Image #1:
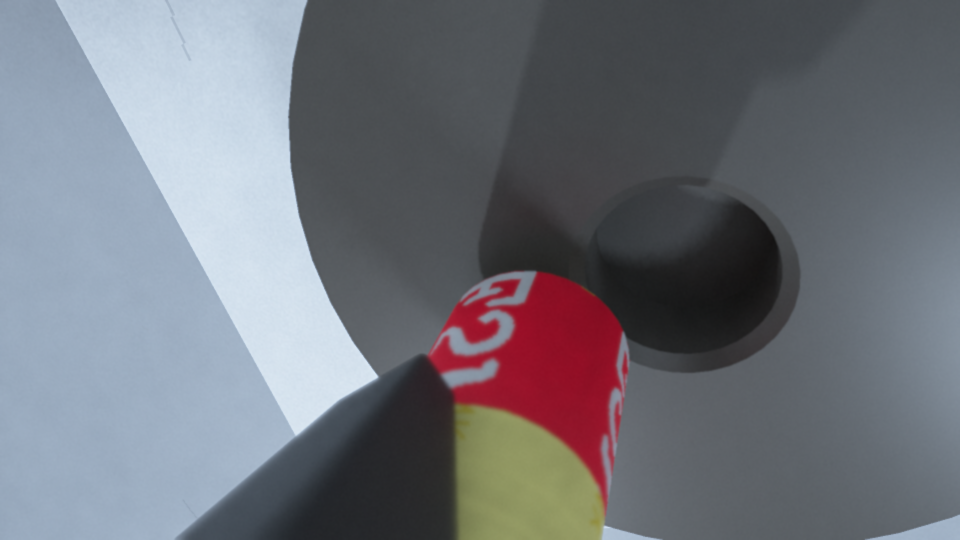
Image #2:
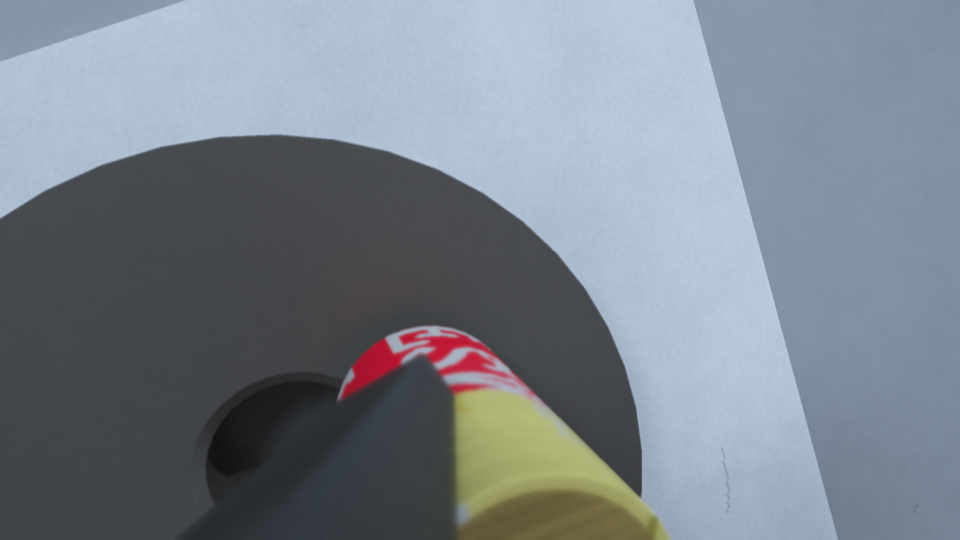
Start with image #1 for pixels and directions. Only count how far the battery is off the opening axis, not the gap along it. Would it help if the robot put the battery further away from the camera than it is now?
No
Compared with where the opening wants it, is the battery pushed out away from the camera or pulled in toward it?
Pushed out
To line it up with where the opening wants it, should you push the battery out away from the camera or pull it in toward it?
Pull in
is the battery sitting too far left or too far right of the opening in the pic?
too far left
